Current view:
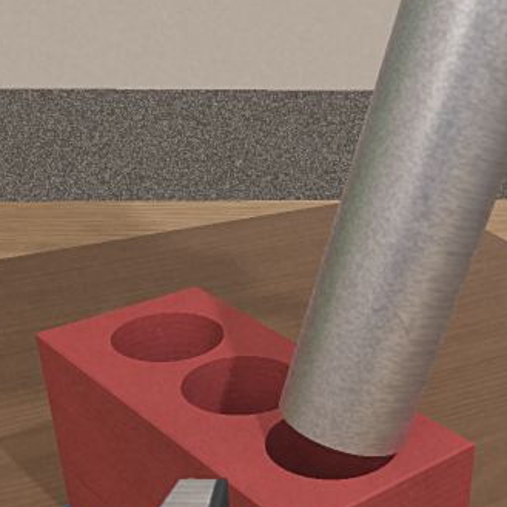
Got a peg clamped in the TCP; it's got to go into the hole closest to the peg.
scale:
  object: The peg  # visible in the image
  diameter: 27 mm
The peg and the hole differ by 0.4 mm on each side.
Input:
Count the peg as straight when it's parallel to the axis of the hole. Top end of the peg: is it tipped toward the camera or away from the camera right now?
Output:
away
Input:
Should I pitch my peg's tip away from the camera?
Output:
Yes.
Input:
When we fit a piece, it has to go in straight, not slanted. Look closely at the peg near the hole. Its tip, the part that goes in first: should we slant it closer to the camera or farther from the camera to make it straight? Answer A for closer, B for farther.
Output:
B
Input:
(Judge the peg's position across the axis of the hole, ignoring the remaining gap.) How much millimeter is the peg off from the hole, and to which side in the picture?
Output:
2.1 mm to the right
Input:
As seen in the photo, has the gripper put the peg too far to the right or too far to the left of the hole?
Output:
It has put it too far to the right.
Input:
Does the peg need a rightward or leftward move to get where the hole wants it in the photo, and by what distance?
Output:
Leftward, 2.1 mm
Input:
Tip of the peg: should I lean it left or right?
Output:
Right.
